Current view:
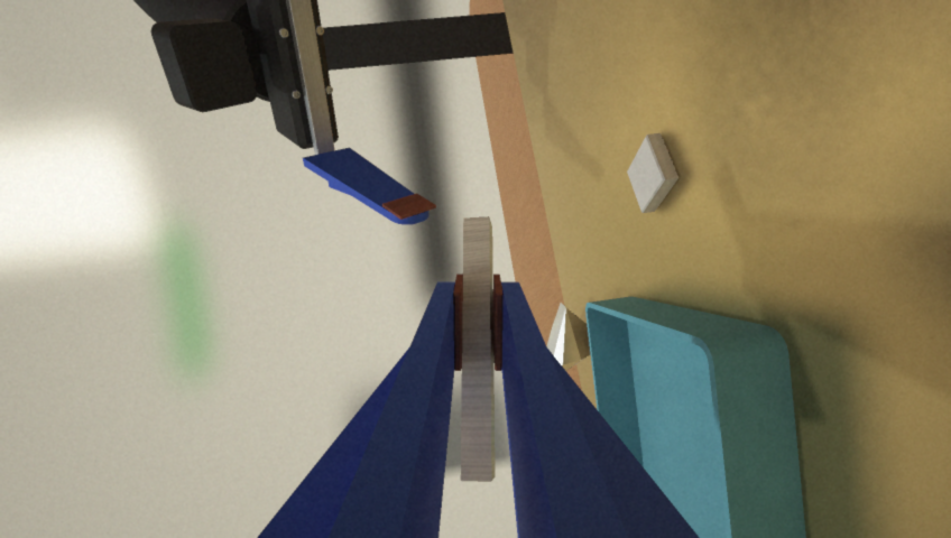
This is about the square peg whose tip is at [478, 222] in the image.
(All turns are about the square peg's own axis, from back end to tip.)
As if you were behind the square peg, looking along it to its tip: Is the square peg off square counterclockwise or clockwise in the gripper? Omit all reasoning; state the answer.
counterclockwise
